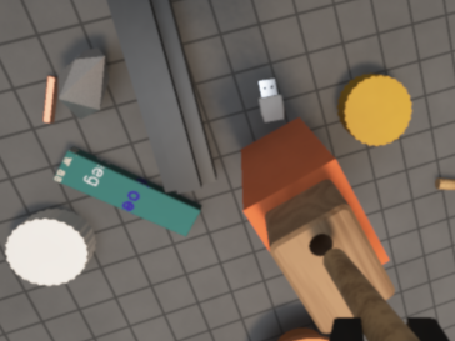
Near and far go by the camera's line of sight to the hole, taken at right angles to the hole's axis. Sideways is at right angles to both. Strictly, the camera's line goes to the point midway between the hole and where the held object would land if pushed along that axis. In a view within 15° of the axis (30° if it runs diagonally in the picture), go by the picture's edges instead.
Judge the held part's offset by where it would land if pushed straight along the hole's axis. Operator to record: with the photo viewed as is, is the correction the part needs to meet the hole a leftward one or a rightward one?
Leftward

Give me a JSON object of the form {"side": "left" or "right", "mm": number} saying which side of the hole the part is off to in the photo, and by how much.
{"side": "right", "mm": 3}

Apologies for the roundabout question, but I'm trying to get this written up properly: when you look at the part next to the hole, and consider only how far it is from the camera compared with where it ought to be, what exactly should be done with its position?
Move it closer to the camera

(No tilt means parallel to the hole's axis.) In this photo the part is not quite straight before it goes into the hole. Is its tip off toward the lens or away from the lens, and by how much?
Away from the lens, 12°

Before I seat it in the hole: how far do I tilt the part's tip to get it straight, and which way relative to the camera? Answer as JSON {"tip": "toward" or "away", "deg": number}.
{"tip": "toward", "deg": 12}

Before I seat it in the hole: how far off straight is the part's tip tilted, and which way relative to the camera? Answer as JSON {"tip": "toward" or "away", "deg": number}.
{"tip": "away", "deg": 12}
